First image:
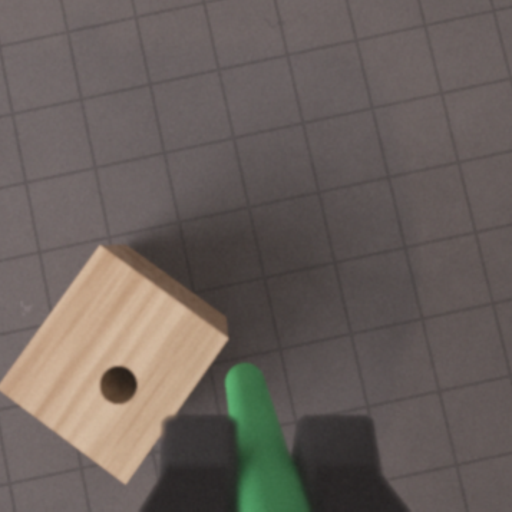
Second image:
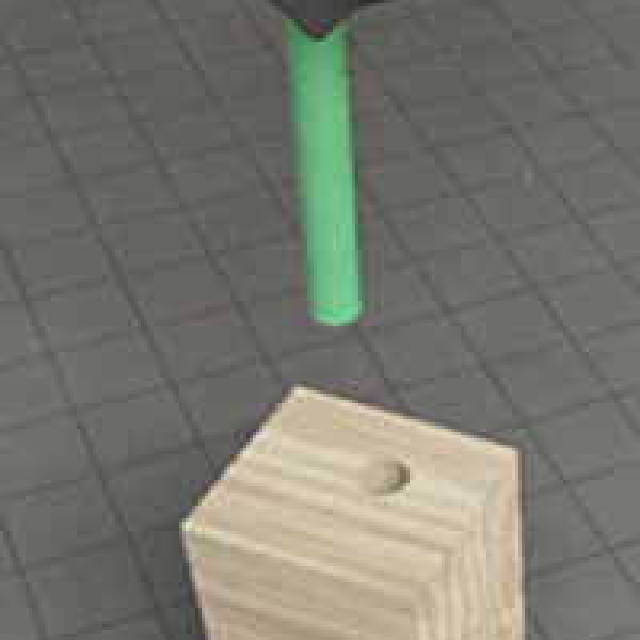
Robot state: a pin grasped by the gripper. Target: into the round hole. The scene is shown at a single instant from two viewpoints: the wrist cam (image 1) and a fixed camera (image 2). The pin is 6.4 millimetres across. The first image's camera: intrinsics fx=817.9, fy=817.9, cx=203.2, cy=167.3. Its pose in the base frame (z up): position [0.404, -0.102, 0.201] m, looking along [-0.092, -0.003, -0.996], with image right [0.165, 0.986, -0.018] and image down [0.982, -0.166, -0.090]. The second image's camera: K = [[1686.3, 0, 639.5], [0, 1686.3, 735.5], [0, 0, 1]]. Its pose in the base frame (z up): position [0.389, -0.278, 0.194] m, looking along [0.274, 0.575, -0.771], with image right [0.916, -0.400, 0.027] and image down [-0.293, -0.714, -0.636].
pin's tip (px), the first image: (245, 382)
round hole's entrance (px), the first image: (118, 385)
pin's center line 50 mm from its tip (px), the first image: (269, 491)
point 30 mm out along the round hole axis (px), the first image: (92, 422)
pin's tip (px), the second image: (333, 309)
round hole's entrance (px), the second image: (382, 477)
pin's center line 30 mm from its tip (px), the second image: (317, 84)
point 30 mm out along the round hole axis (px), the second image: (357, 269)
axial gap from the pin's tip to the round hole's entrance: 9 mm
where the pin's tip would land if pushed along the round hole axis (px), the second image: (341, 368)
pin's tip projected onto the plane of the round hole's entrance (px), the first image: (243, 373)

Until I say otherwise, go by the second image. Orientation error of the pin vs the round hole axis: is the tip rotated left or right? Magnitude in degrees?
left, 3.1 degrees

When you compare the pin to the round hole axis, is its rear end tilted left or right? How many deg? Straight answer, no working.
right, 3.1 degrees

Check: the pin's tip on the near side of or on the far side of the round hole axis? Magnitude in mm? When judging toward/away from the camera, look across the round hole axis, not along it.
far side, 22 mm

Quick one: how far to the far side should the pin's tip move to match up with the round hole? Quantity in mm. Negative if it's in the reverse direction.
-22

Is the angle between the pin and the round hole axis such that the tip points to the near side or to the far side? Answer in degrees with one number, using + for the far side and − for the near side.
-1.2

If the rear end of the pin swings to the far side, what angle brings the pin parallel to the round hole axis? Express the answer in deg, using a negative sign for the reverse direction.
-1.2

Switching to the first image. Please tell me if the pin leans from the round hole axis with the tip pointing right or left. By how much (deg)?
left, 1.0 degrees

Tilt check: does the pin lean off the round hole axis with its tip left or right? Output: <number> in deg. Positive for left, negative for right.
1.0
